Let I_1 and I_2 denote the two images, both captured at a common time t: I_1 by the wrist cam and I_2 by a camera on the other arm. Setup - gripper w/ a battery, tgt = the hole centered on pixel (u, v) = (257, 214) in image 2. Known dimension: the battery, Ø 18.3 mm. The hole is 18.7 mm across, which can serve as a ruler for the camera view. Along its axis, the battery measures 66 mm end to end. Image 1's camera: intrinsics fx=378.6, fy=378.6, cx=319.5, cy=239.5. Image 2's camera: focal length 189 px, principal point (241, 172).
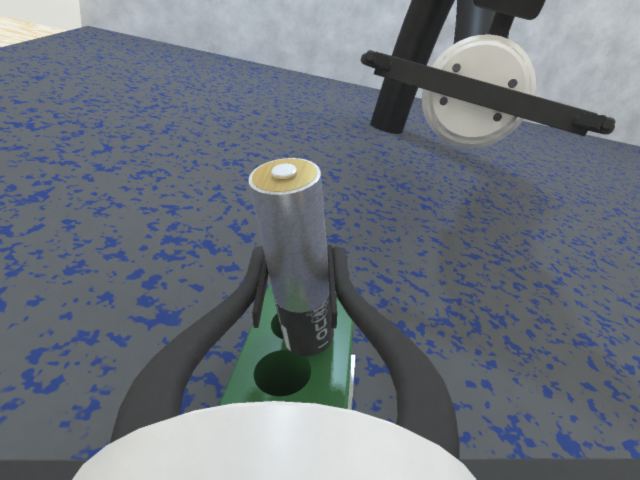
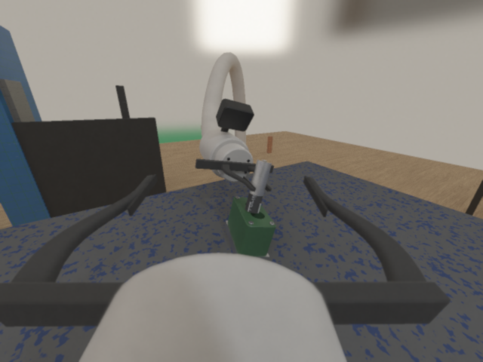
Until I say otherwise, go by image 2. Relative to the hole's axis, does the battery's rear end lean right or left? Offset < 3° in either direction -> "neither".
neither

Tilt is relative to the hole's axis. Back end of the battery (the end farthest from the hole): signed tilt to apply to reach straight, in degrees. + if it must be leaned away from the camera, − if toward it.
-9°

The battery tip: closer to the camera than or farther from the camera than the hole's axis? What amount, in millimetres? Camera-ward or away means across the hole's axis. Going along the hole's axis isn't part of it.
farther, 3.1 mm
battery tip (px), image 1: (308, 334)
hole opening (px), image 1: (295, 323)
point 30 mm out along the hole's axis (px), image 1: (292, 256)
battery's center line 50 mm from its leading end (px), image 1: (291, 222)
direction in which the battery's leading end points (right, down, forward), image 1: [0.07, 0.78, 0.62]
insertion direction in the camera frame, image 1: [0.00, 0.86, 0.51]
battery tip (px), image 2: (251, 210)
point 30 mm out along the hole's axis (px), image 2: (263, 193)
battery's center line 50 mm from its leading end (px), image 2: (261, 172)
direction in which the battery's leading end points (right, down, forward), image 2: [-0.23, 0.96, 0.14]
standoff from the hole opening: 1.5 mm
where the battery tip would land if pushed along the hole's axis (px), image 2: (251, 211)
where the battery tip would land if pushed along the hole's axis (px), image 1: (308, 337)

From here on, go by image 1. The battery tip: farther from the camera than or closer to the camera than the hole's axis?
closer

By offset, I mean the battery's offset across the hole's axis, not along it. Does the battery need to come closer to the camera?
No.

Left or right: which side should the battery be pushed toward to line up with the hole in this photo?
left

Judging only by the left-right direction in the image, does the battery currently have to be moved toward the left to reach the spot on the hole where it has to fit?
Yes
